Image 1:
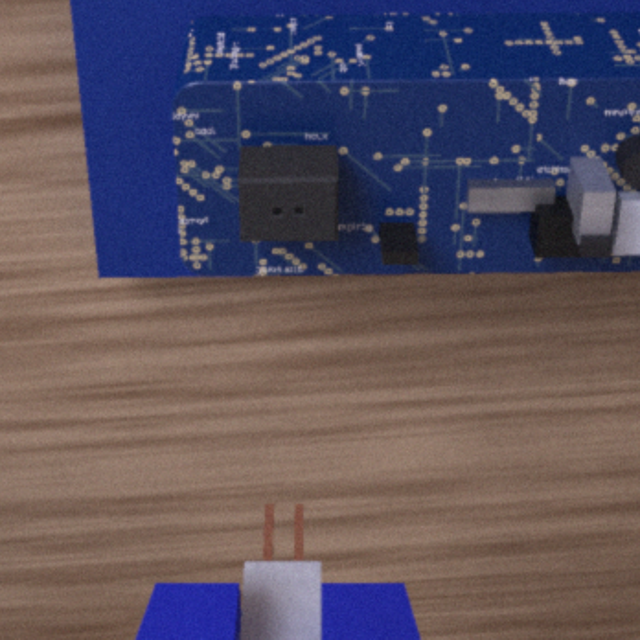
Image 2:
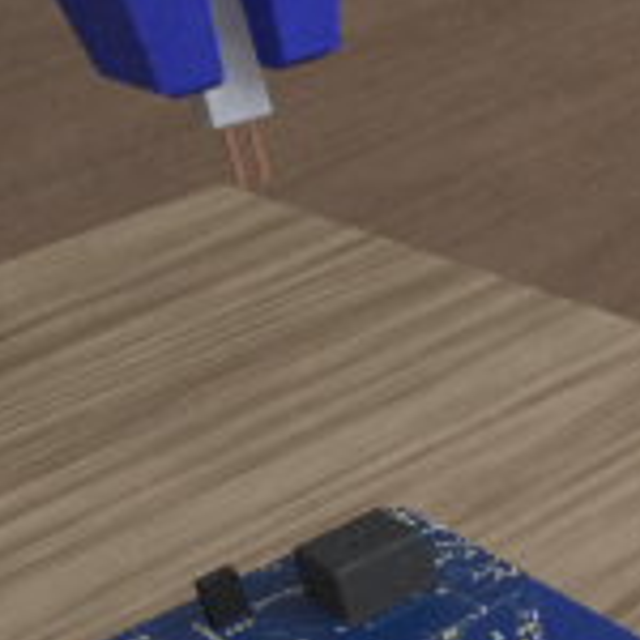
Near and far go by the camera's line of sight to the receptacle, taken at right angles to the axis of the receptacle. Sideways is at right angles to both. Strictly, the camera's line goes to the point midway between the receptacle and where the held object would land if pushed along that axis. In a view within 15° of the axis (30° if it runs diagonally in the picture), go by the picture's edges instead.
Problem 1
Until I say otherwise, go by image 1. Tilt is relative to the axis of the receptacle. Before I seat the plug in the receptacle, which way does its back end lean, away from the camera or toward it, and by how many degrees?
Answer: Away from the camera, by 2 degrees.

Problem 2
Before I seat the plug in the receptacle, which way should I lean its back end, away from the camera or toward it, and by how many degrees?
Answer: Toward the camera, by 2 degrees.
